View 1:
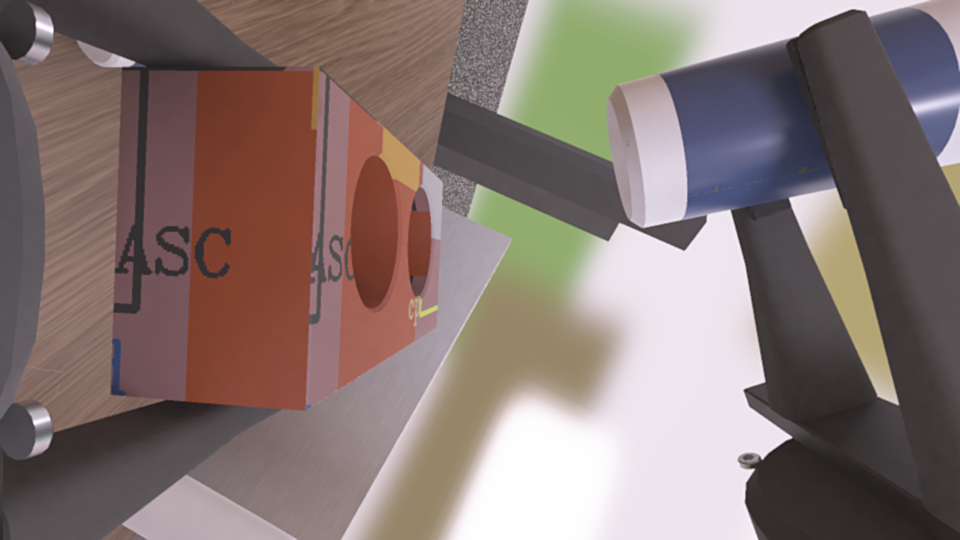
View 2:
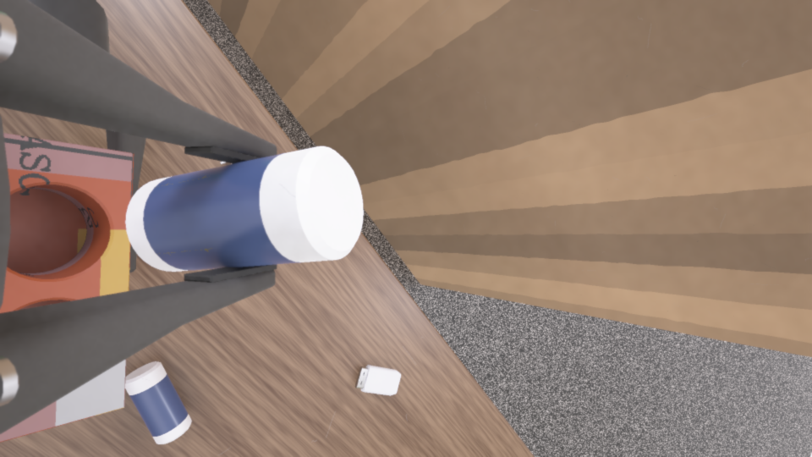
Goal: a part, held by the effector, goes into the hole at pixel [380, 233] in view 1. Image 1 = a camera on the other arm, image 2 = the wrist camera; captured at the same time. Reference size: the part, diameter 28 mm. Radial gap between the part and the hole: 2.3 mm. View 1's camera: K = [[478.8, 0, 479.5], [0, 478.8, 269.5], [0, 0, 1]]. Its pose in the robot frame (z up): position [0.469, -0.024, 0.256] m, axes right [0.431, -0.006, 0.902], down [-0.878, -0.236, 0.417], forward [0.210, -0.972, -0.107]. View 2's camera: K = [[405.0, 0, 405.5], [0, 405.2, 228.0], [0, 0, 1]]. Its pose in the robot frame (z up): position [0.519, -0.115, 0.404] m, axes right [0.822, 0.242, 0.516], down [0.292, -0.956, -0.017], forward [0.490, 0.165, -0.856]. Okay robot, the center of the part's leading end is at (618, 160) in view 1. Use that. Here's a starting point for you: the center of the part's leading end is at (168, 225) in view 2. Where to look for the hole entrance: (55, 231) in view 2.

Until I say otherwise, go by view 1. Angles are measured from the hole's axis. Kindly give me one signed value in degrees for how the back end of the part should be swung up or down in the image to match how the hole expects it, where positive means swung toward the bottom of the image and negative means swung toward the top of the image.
+15°
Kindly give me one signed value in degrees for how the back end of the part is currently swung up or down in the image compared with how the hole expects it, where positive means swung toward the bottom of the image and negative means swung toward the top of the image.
-15°
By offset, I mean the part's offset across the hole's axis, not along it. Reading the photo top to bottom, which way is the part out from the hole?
Toward the top
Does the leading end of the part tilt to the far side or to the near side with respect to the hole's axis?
Far side
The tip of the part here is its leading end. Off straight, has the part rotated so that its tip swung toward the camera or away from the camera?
Away from the camera
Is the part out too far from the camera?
No
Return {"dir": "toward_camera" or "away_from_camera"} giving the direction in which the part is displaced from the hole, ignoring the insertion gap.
{"dir": "toward_camera"}
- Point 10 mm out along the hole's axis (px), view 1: (426, 234)
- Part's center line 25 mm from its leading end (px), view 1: (754, 128)
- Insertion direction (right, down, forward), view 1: [-0.99, -0.05, 0.11]
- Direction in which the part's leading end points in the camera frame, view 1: [-0.96, 0.19, 0.21]
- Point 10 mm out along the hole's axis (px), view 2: (63, 232)
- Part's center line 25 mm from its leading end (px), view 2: (230, 217)
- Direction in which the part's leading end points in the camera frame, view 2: [-0.92, 0.09, 0.39]
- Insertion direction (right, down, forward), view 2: [-0.80, -0.01, 0.60]
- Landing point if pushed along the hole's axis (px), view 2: (110, 225)
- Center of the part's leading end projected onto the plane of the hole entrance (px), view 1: (379, 155)
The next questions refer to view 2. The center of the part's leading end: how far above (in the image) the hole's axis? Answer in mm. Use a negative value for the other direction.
2
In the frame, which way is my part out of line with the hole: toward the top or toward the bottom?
top
